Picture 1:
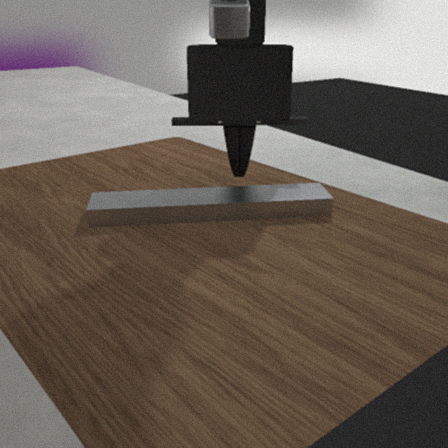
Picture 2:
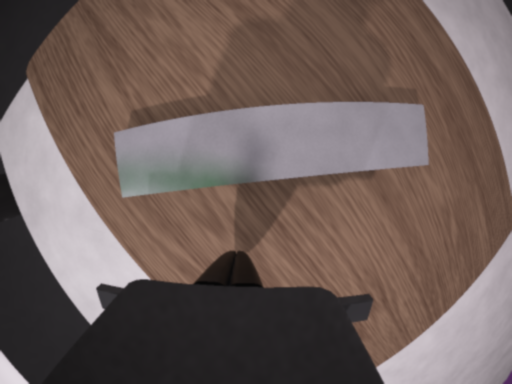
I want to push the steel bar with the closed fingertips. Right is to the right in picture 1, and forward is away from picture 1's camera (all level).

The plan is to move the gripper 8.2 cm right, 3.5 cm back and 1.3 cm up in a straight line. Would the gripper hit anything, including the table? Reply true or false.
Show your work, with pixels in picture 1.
Path of the gripper's tip: (238, 175) to (332, 173)
Height above the table: 0.9 cm to 2.2 cm
Nothing is in the way.
Answer: false
